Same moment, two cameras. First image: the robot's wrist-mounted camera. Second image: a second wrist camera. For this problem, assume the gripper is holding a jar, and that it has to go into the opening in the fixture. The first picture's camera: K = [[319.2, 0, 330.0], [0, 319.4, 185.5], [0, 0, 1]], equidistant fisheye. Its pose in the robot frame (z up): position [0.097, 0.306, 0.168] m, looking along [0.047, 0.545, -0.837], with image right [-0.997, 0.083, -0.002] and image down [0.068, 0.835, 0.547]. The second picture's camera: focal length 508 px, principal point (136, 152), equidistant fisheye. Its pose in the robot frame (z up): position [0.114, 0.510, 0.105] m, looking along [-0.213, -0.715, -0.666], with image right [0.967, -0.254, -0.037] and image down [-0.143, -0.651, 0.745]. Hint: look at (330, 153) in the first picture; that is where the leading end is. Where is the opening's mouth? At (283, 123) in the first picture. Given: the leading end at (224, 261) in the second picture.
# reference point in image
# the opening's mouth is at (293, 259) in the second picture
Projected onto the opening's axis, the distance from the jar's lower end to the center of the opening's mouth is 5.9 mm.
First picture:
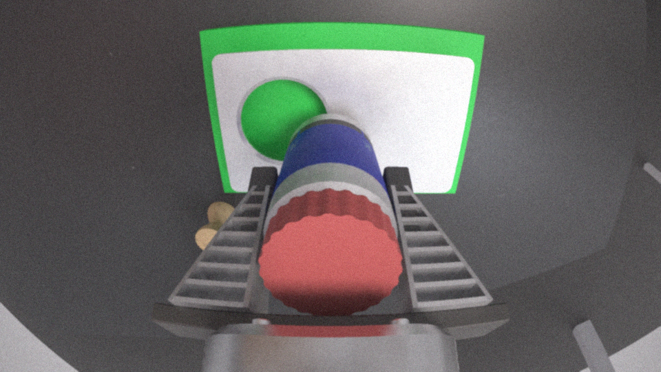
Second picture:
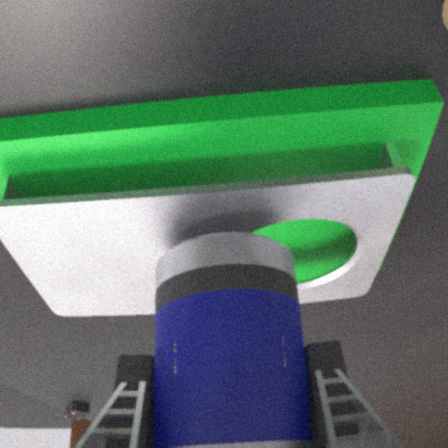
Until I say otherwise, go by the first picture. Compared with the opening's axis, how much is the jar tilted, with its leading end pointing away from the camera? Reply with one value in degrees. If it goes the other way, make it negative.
4
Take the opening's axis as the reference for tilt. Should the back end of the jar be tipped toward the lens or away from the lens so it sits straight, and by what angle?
Away from the lens, 4°
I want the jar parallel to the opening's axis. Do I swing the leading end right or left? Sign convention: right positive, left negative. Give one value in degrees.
-1
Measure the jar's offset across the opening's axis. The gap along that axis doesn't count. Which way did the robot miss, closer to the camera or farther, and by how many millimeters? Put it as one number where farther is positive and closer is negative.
+9.0 mm
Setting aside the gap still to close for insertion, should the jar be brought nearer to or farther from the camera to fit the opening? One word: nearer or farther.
nearer
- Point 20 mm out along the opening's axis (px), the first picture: (277, 140)
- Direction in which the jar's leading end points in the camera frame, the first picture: [0.00, -0.49, 0.87]
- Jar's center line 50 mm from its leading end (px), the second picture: (232, 429)
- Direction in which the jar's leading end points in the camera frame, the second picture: [0.03, -0.79, 0.61]
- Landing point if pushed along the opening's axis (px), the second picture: (223, 244)
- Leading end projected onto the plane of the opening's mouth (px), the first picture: (330, 147)
